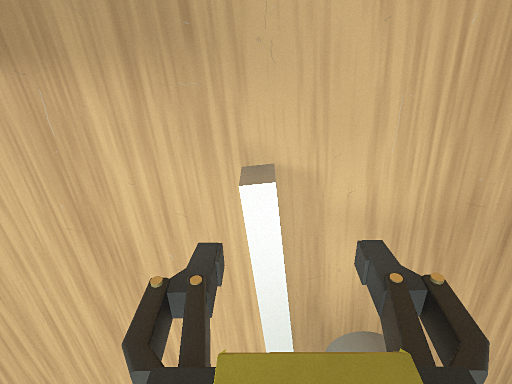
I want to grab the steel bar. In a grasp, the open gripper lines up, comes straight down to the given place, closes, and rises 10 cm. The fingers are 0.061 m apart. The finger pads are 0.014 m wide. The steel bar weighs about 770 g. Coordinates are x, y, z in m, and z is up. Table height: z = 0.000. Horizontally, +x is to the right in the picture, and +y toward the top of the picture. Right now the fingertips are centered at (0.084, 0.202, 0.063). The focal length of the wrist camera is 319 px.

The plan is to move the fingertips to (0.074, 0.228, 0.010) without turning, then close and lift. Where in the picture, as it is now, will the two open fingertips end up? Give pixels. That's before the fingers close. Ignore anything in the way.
(214, 160) and (321, 158)

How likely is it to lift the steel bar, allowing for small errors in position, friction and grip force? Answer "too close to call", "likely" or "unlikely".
unlikely
